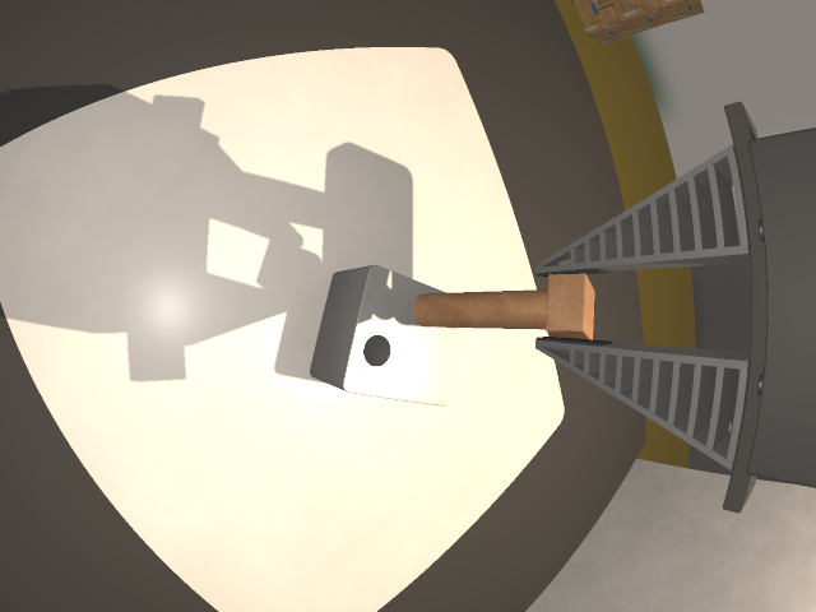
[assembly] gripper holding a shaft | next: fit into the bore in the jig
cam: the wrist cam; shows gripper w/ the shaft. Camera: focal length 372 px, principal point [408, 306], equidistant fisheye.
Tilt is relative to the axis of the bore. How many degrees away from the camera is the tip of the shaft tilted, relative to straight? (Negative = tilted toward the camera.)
-16°
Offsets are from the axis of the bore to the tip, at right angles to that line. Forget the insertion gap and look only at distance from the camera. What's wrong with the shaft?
Too far from the camera.
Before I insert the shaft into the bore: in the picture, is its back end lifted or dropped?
Lifted
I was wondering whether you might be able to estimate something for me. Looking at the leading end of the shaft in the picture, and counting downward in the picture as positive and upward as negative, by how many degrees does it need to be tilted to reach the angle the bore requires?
-2°
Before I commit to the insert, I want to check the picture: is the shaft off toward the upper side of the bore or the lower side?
It's off toward the upper side in the picture.
